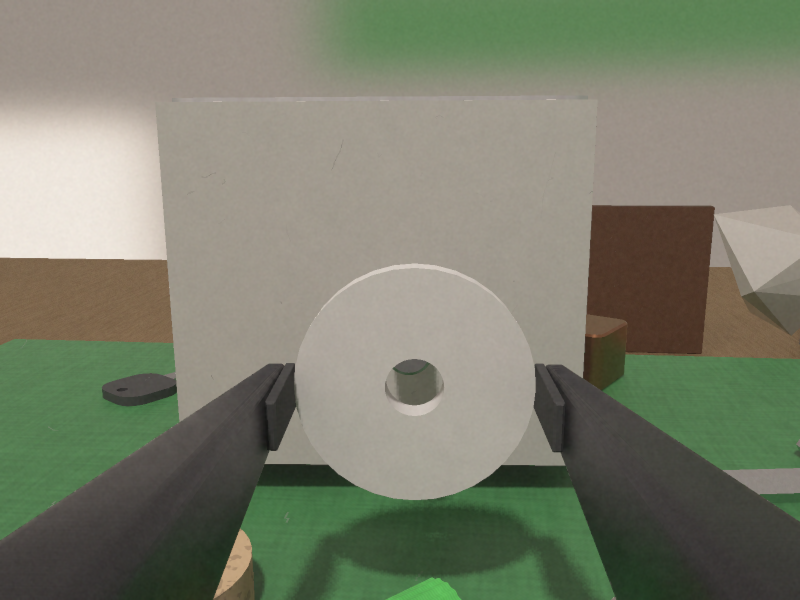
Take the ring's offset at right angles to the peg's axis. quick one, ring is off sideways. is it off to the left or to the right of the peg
to the right
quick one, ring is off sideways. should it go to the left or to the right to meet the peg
to the left
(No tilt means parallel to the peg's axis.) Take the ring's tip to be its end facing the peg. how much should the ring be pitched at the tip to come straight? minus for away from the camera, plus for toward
+2°
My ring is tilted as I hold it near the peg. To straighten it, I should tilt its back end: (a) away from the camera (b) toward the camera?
a
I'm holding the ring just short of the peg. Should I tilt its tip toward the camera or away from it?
Toward the camera.
